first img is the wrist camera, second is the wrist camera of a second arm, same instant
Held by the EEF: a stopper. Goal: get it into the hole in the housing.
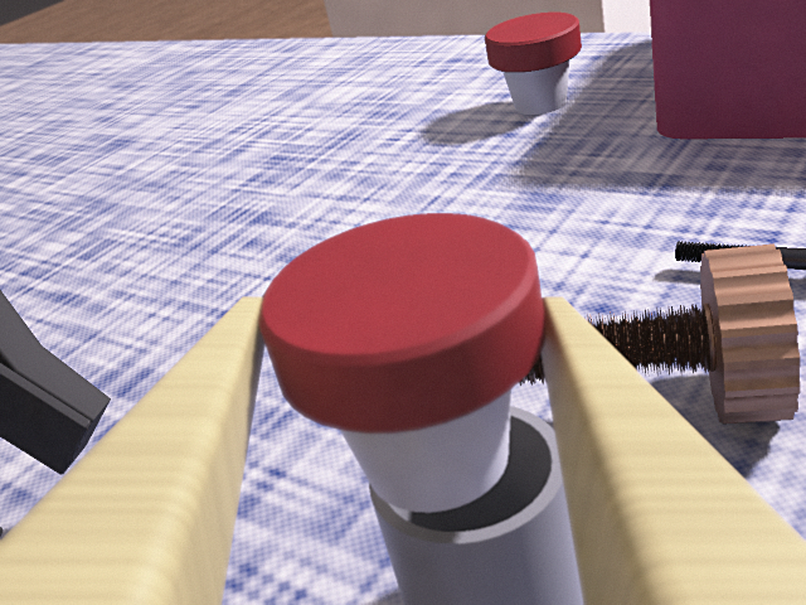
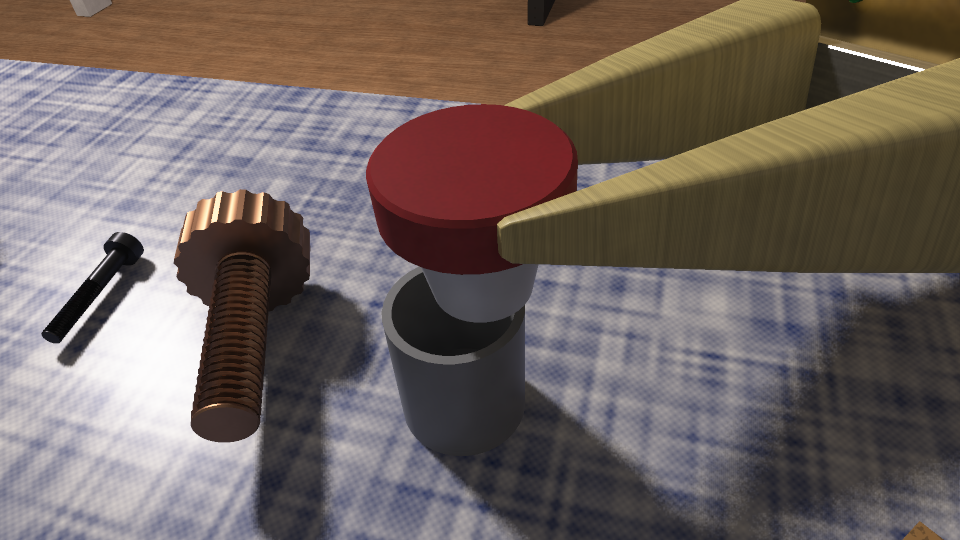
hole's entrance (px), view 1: (465, 466)
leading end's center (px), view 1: (437, 460)
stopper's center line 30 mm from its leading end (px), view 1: (399, 301)
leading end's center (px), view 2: (483, 284)
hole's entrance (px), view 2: (453, 306)
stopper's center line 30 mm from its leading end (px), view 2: (472, 174)
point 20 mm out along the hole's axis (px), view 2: (445, 243)
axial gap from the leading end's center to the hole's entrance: 8.2 mm
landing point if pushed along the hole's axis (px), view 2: (484, 309)
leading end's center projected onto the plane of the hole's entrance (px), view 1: (446, 497)
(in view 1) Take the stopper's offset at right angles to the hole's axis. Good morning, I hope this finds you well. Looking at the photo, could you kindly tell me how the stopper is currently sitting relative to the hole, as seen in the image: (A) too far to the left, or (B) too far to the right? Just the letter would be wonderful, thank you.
A
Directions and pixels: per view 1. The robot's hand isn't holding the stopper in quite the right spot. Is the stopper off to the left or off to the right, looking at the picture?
It's off to the left.
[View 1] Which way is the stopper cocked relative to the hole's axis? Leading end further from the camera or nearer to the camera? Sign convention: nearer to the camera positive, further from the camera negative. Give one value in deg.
1
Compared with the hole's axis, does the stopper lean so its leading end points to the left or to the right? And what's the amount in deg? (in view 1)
0°
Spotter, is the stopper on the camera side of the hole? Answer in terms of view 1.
Yes
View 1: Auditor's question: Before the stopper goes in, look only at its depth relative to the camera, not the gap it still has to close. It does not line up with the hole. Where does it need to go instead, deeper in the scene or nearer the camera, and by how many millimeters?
Deeper in the scene, 6.1 mm
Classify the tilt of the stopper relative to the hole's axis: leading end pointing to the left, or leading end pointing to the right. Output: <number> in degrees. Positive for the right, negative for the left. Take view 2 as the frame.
1
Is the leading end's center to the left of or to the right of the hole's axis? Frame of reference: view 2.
right
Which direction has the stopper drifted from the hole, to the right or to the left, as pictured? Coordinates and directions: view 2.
It has drifted to the right.
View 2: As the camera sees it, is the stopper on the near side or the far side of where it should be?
the near side
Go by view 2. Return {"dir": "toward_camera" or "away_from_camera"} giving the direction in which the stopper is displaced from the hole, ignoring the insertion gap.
{"dir": "toward_camera"}
